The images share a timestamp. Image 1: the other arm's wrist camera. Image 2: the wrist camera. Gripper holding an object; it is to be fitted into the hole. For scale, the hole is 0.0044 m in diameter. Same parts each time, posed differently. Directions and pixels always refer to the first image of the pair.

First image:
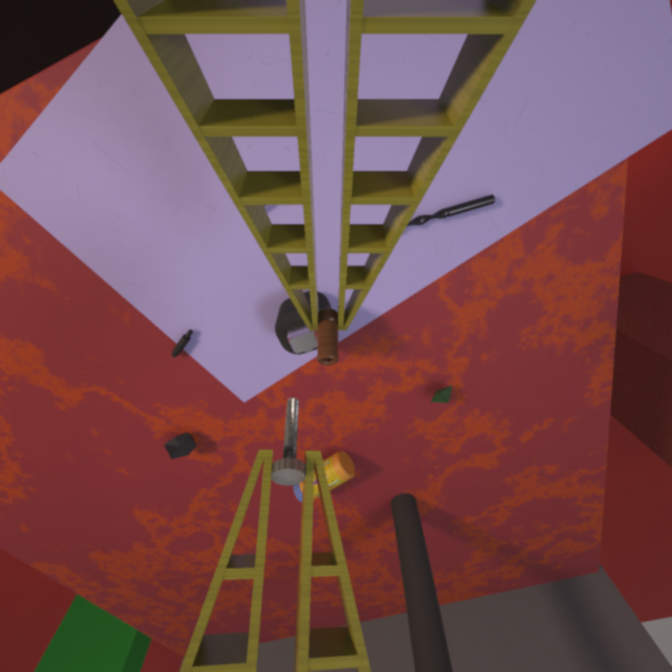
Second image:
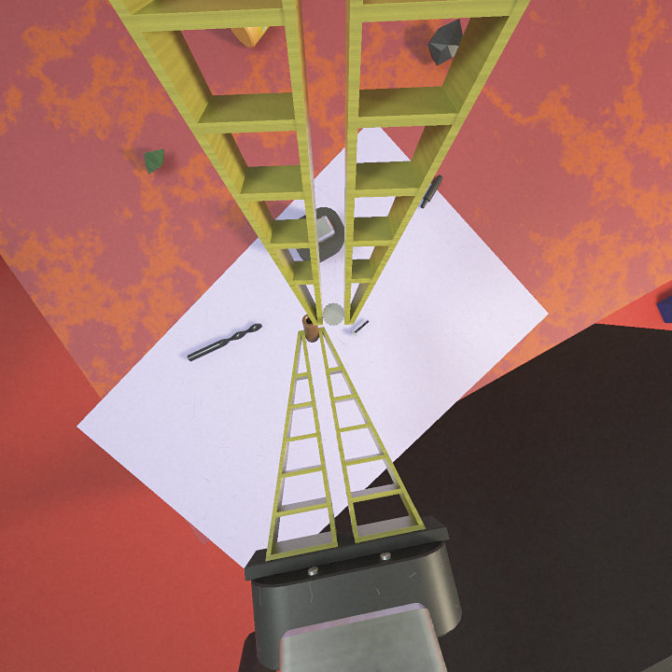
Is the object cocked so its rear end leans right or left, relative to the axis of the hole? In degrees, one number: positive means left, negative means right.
-1
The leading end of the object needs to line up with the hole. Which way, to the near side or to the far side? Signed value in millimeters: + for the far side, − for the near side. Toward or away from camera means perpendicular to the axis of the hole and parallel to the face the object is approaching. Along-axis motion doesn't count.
12.7
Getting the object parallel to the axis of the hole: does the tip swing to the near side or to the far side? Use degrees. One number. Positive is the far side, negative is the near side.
-21
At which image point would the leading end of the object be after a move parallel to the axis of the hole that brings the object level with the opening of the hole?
(296, 346)
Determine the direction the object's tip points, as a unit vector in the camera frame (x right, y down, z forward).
[-0.04, -0.63, 0.78]
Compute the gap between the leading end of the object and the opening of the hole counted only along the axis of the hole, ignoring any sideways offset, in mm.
20.9 mm

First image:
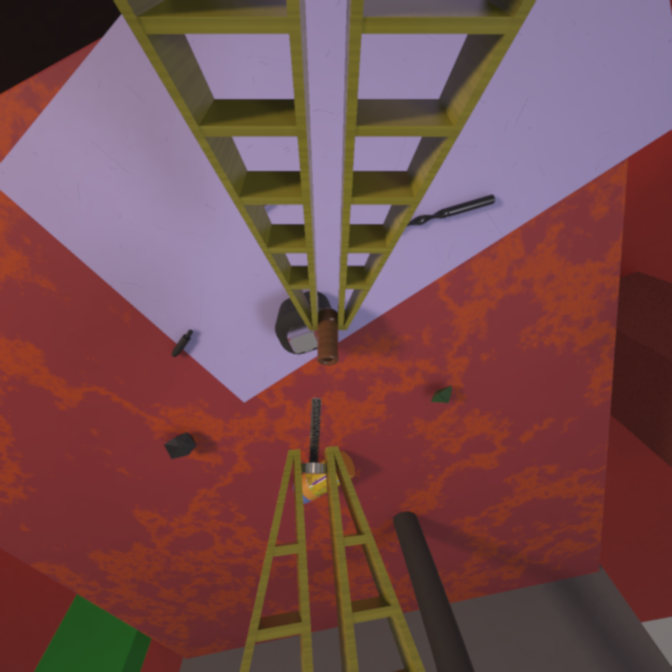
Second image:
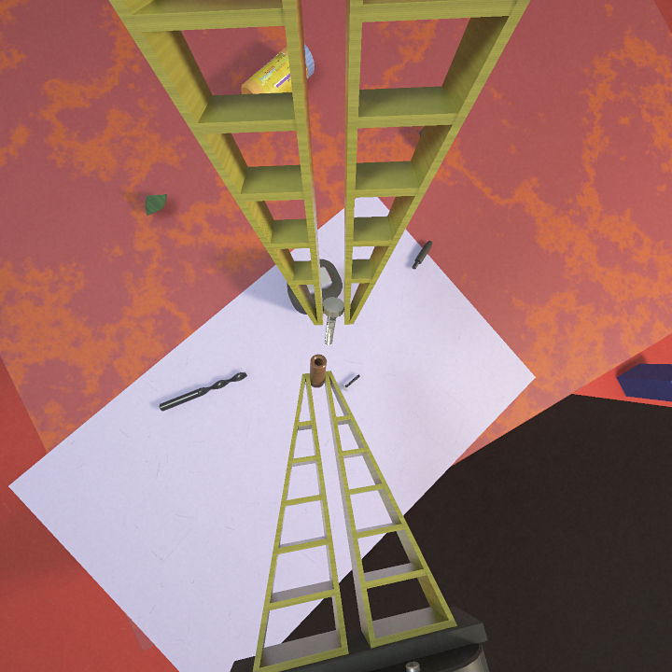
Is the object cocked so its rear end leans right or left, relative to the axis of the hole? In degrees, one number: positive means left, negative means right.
2
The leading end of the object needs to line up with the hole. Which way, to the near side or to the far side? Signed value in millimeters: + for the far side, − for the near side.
-0.9
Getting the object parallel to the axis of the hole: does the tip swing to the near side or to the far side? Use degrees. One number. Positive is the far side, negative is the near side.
4
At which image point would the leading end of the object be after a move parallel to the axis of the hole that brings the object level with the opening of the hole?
(317, 362)
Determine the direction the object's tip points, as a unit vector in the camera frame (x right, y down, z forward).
[0.03, -0.90, 0.44]
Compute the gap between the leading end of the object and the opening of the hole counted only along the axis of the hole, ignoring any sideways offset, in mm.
15.5 mm

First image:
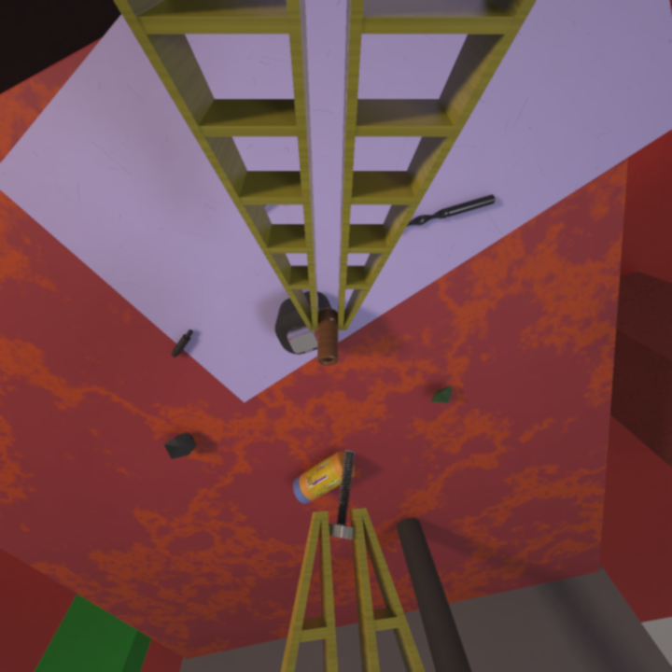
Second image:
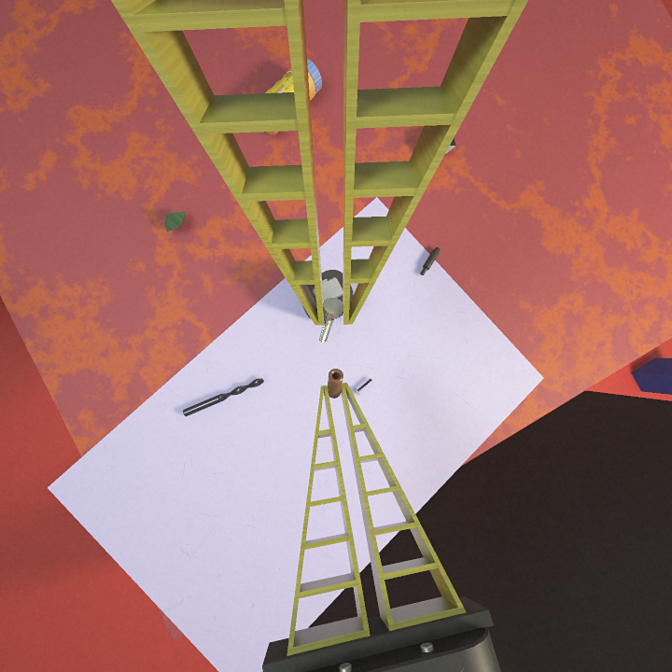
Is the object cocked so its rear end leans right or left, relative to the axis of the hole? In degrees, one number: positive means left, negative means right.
9
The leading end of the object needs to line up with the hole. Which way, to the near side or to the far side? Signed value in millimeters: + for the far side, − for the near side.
-2.7
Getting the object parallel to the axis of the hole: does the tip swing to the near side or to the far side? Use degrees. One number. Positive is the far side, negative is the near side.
-2
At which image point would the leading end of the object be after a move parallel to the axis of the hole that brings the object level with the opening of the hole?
(347, 363)
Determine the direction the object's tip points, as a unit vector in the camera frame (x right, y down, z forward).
[0.16, -0.84, 0.52]
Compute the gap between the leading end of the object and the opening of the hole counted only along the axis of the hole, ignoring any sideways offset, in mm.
34.3 mm

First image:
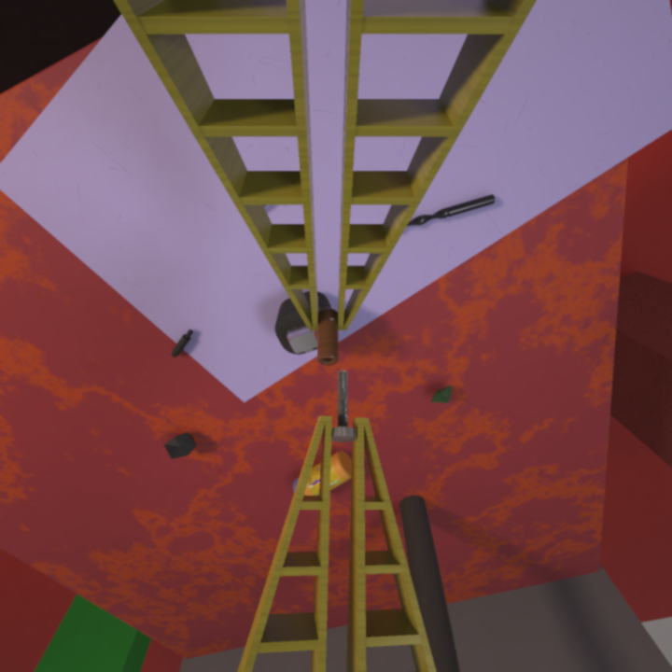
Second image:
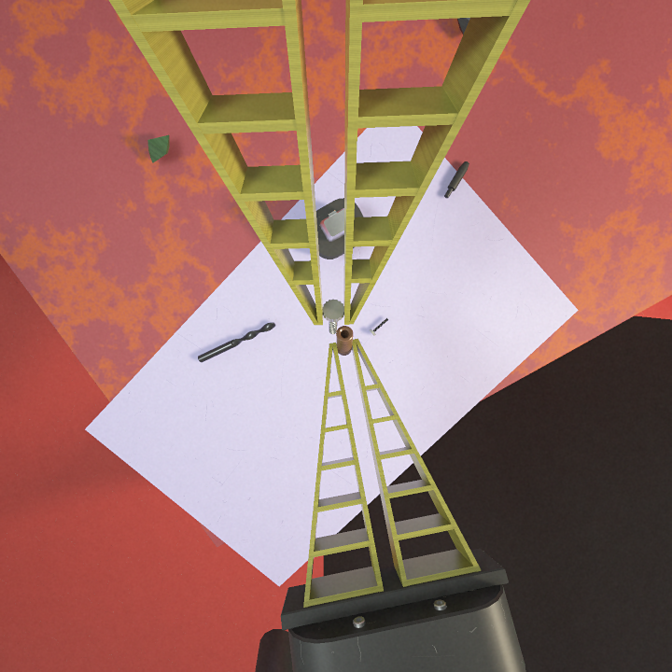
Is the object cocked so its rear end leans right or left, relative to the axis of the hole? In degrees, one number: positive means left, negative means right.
1
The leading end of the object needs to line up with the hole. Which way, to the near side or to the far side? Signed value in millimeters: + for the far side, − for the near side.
-0.6
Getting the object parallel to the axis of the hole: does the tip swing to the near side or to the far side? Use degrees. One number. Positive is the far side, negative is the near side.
-3
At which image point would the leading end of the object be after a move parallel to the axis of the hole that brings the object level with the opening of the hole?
(342, 361)
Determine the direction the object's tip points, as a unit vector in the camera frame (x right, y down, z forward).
[0.02, -0.84, 0.54]
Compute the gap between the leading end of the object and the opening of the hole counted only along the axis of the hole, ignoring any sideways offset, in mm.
4.7 mm

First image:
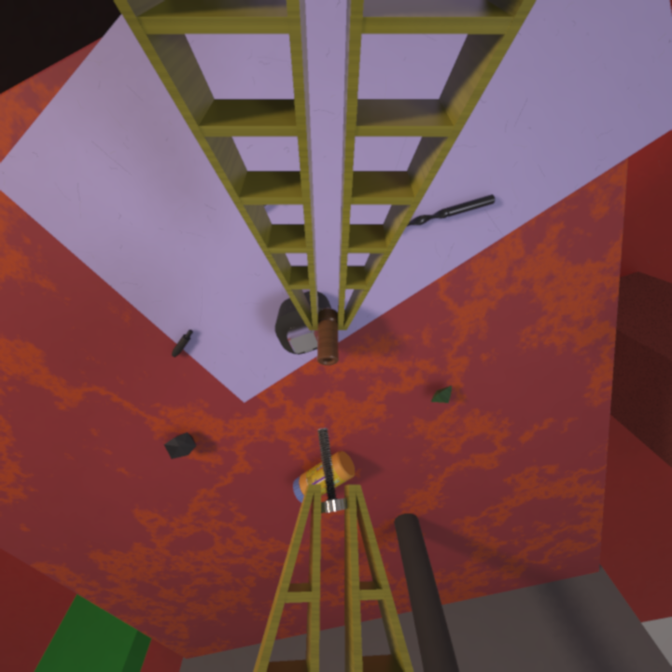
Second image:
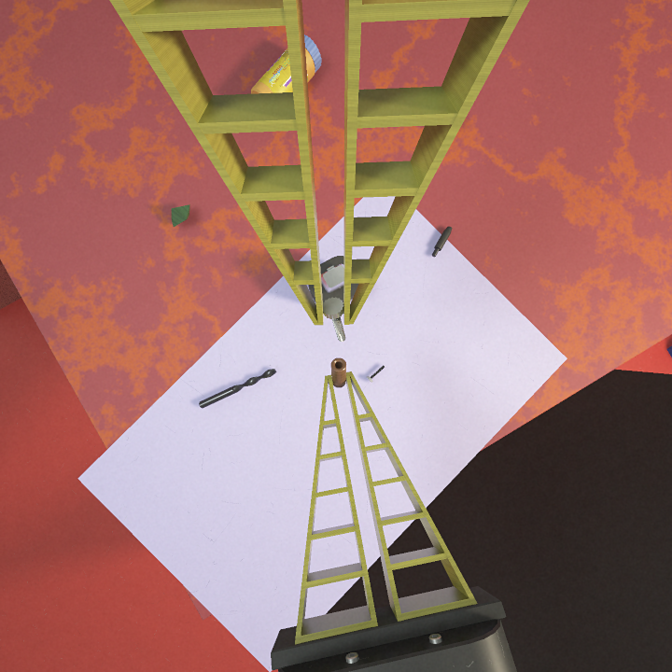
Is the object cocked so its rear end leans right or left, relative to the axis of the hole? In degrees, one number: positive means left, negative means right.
-9
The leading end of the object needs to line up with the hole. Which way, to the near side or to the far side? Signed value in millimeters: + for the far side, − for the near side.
0.2
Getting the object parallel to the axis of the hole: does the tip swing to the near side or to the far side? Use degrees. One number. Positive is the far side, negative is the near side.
2
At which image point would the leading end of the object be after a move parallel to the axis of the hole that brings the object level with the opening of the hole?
(323, 361)
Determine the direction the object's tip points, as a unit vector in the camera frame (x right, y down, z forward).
[-0.15, -0.87, 0.46]
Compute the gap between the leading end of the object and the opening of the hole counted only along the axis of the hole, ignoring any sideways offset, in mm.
27.1 mm

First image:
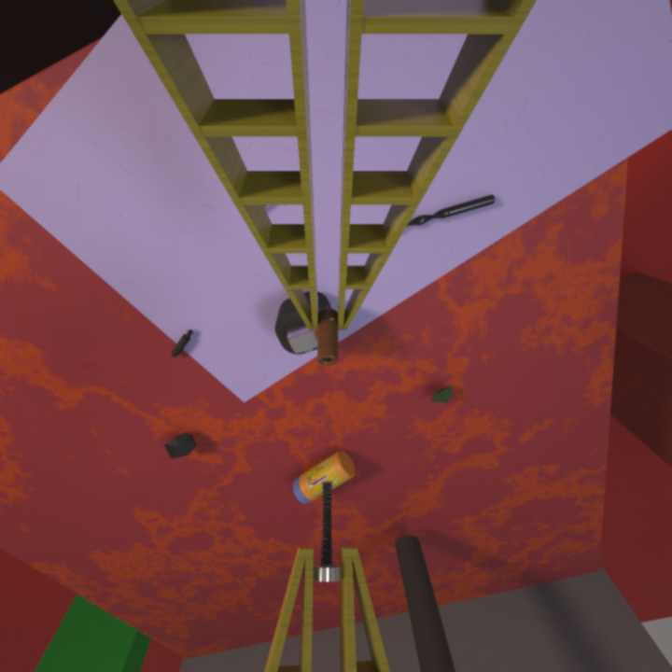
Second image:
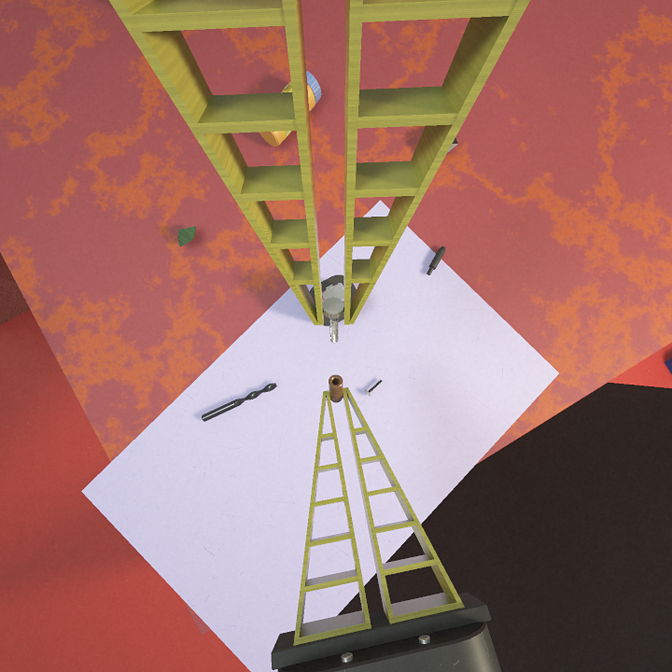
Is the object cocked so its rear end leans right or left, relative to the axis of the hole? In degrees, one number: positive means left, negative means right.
0
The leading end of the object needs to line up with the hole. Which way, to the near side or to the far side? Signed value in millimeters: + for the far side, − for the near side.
0.0
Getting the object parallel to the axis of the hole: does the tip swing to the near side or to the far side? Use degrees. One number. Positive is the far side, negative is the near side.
0
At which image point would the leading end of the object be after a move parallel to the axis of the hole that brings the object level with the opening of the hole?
(327, 361)
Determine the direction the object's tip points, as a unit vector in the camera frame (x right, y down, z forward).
[0.00, -0.87, 0.50]
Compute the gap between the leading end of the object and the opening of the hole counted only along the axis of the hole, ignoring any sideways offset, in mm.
44.3 mm
